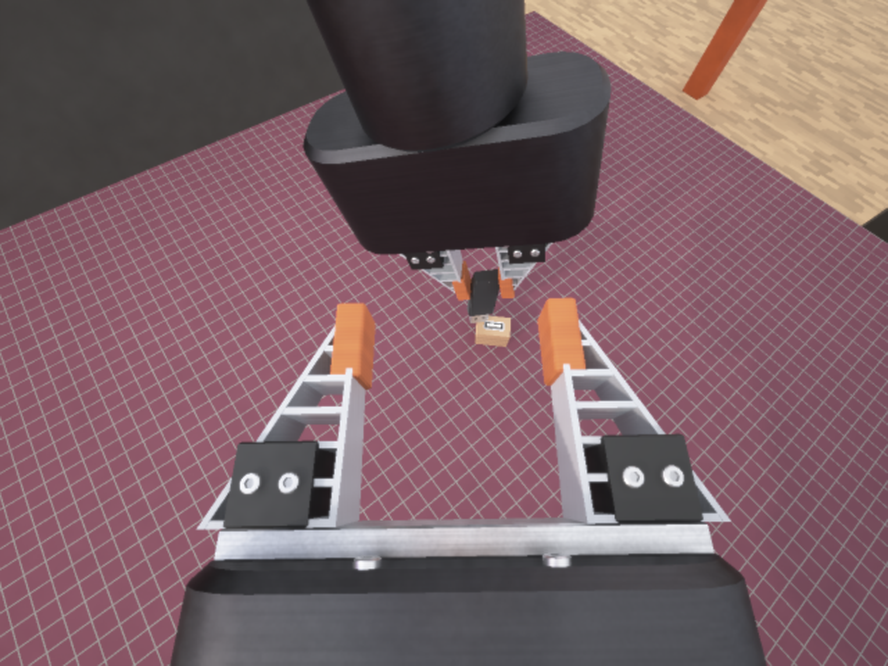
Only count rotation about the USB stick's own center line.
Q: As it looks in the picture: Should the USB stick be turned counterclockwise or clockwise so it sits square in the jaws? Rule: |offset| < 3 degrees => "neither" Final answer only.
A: Clockwise

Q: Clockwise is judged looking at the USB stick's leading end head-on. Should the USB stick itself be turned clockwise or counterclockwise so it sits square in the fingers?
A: Counterclockwise

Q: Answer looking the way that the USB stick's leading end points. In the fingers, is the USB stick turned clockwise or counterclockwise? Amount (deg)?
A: 15 degrees counterclockwise

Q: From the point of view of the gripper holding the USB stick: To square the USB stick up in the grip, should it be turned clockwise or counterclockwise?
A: Clockwise
